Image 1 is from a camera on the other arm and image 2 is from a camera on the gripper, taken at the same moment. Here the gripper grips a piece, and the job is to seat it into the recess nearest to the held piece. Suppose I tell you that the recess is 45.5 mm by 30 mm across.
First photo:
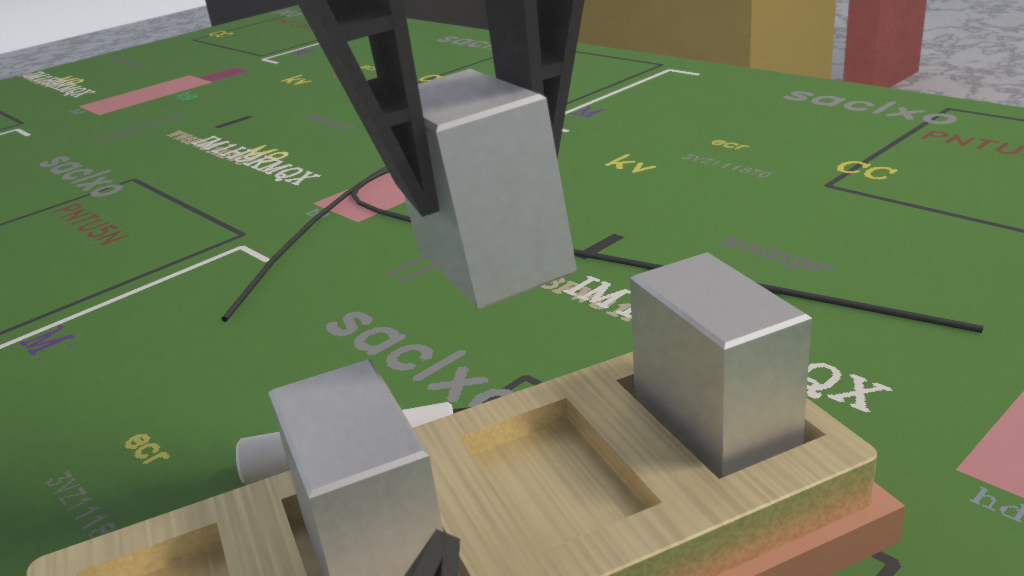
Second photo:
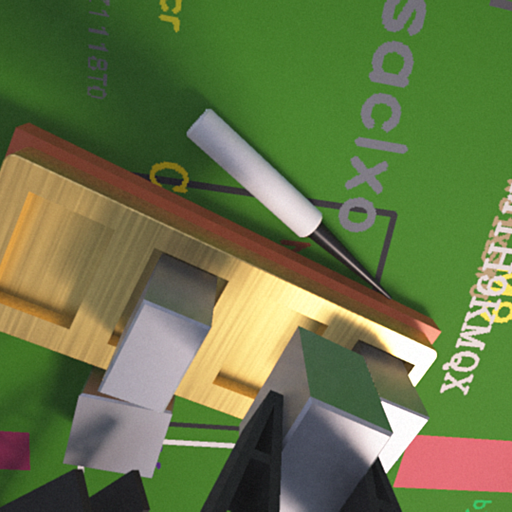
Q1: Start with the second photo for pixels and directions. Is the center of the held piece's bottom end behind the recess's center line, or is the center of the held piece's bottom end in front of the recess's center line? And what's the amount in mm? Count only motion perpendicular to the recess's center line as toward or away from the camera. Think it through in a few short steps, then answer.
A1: The second photo: leading end at x=300, y=388, recess at x=269, y=354
The first photo: leading end at x=493, y=263, recess at x=554, y=467
Let g be the gap along the axis, d the offset away from the second photo's camera, and s the offset to the right in the second photo
s ≈ 9.5 mm
In the second photo it looks 11.4 mm out along the axis: 0.56 g + 0.83 d - 0.03 s = 11.4
In the first photo it looks 46.0 mm out along the axis: 0.77 g - 0.35 d + 0.54 s = 46.0
Solving: g = 45.5 mm, d = -16.6 mm
Final answer: 16.6 mm in front
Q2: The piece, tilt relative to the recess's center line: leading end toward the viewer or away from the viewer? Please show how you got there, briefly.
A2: Leading end at x=300, y=388
30 mm back along its center line: x=309, y=453
If it were straight, that would be at x=312, y=462
The difference has a component of 8.6 px toward the viewer
At about 2.92 px/mm, that's 8.6 / 2.92 = 2.9 mm
Its rear end leans asin(2.9 / 30) = 6° that way, so its leading end points away from the viewer
Final answer: away
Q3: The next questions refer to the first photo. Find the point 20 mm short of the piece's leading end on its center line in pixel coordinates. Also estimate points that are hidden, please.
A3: x=475, y=180
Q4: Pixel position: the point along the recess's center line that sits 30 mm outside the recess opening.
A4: x=543, y=359
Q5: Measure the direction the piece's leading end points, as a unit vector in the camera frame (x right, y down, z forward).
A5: [0.19, 0.88, 0.44]
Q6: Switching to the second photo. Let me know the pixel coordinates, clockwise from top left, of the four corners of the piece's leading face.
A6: x=299, y=327, x=358, y=355, x=301, y=445, x=243, y=421
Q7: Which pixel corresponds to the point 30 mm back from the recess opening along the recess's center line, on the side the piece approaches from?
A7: x=273, y=402
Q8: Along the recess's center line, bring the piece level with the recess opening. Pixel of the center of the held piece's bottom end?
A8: x=288, y=316
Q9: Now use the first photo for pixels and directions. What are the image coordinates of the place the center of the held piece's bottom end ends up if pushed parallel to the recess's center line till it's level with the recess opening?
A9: x=513, y=425
